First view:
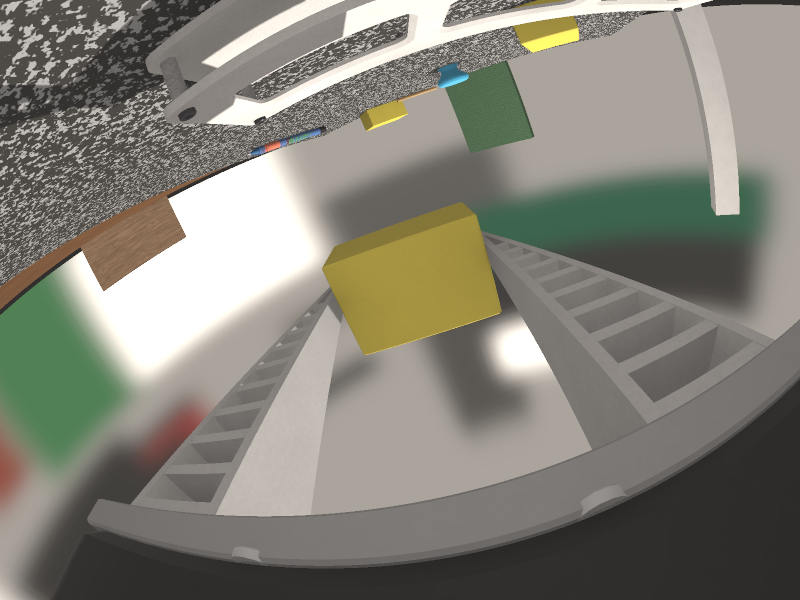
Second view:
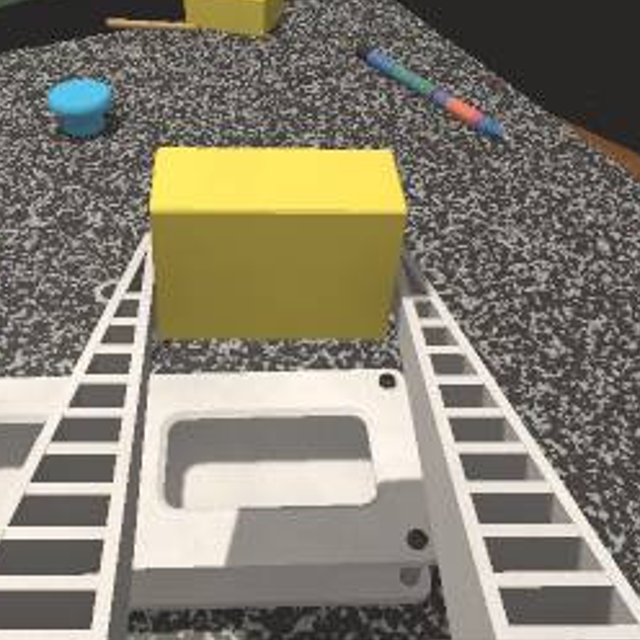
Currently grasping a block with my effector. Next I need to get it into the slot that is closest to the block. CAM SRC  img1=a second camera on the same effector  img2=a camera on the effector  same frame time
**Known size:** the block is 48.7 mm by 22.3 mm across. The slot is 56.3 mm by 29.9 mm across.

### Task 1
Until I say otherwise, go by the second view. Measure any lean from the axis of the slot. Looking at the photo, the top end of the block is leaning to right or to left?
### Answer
right

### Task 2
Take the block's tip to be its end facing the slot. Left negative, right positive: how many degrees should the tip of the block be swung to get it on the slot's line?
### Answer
2°

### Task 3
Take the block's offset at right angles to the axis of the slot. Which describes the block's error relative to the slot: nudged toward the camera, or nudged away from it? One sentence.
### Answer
It's nudged toward the camera.

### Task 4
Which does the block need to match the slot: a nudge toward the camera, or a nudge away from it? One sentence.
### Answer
It needs a nudge away from the camera.

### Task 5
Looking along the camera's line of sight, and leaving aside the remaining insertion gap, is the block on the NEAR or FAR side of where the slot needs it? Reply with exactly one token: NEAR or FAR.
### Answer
NEAR
